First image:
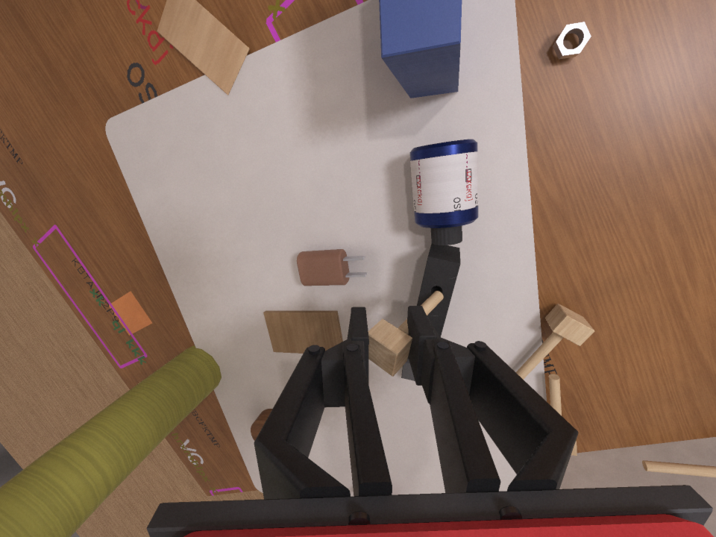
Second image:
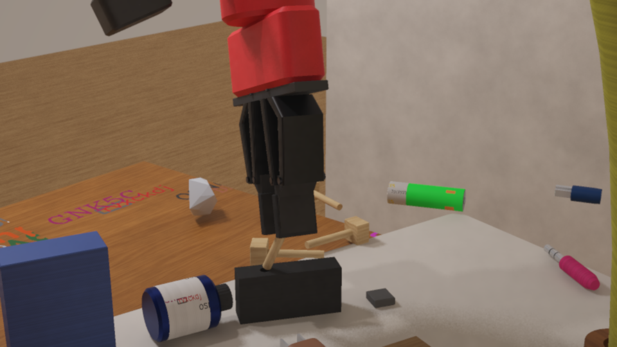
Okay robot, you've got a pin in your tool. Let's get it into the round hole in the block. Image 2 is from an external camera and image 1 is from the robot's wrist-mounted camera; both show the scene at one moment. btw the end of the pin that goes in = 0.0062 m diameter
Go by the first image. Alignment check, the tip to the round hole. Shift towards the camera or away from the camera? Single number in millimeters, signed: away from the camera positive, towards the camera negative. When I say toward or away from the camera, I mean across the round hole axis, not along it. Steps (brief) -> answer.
The first image: tip at (438, 295), round hole at (436, 291)
The second image: tip at (266, 266), round hole at (264, 269)
Let g be the gap along the axis, d the offset away from the first image's camera, and s the offset to the right in the first image
s ≈ 1.4 mm
In the first image it looks 2.5 mm out along the axis: 0.39 g + 0.92 d - 0.01 s = 2.5
In the second image it looks 2.3 mm out along the axis: 0.9 g + 0.13 d + 0.42 s = 2.3
Solving: g = 1.6 mm, d = 2.1 mm
So: -2.1

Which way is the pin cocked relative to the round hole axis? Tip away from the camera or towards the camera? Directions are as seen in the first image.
Towards

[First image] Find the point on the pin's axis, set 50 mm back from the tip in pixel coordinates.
(389, 345)

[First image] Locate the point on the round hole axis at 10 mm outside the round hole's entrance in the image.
(435, 297)

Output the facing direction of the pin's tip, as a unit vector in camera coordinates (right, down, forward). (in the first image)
[0.65, -0.44, 0.62]

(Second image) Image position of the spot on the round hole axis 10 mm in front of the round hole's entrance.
(264, 256)

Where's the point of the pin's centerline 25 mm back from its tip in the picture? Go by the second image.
(278, 241)

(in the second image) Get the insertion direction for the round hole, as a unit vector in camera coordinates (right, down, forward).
[0.00, 0.94, 0.34]

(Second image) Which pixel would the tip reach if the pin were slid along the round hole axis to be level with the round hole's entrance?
(266, 268)

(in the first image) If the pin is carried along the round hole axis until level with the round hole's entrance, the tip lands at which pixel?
(438, 294)

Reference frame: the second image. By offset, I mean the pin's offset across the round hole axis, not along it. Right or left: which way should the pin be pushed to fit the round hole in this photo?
It should be pushed to the left.
